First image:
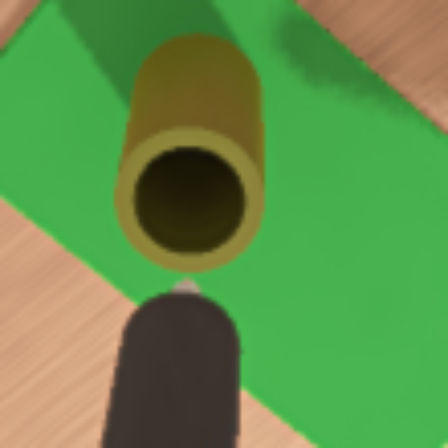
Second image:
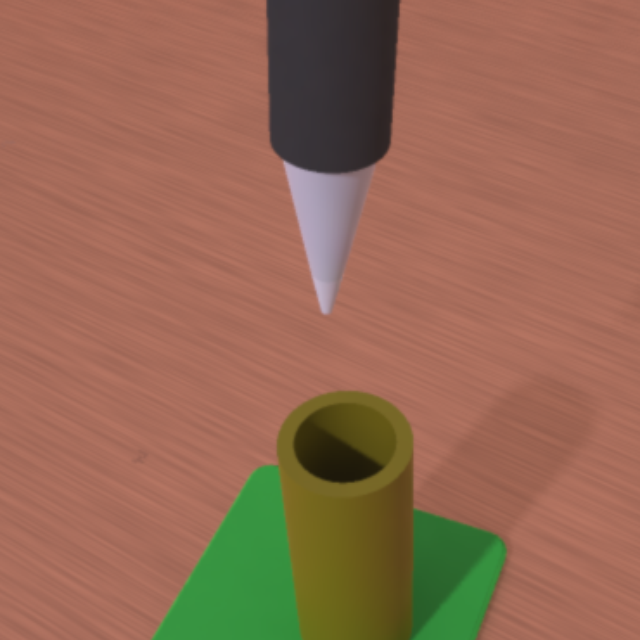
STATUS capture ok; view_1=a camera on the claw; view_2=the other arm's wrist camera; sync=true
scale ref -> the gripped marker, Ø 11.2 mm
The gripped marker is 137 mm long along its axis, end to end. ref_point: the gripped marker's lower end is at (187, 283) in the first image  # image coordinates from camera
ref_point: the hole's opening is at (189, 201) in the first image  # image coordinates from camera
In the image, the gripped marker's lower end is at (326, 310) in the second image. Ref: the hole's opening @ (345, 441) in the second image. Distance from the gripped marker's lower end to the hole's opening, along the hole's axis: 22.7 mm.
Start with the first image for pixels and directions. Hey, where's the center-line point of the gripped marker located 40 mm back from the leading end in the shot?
(173, 416)

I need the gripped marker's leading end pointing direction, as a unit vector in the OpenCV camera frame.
[-0.02, -0.42, 0.91]

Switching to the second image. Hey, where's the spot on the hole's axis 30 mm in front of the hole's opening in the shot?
(333, 253)

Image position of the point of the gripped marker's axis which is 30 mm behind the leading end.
(332, 58)

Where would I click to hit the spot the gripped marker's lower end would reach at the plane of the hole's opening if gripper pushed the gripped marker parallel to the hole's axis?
(336, 446)

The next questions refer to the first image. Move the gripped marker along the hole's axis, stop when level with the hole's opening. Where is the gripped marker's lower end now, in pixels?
(193, 212)

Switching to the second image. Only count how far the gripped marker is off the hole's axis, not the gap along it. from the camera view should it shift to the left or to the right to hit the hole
to the right

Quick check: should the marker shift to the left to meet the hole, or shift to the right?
It should shift to the right.

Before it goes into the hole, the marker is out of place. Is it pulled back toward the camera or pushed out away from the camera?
Pulled back

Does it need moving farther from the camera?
Yes.

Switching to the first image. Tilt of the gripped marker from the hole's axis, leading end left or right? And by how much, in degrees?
0°

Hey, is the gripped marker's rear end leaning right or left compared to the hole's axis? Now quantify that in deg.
0°

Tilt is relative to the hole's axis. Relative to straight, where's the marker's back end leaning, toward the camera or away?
It's leaning toward the camera.

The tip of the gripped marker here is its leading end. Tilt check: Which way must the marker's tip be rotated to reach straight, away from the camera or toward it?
The tip must be rotated 4° toward the camera.
